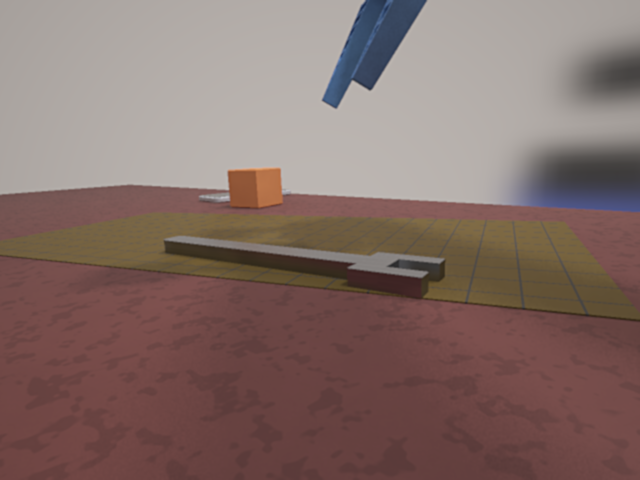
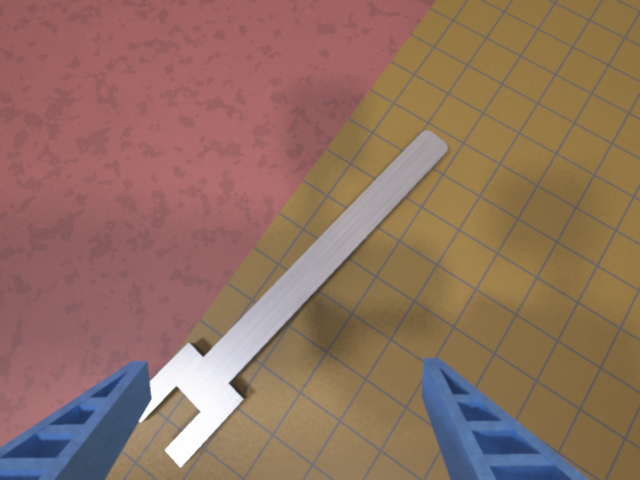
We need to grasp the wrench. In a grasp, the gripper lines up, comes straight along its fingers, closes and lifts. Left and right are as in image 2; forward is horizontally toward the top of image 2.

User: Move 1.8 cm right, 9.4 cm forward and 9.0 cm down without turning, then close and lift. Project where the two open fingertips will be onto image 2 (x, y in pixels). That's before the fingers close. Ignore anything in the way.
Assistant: [271, 178] and [408, 176]

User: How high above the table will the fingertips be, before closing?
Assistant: 0.5 cm

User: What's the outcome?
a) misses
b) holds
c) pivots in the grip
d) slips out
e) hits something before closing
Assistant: e
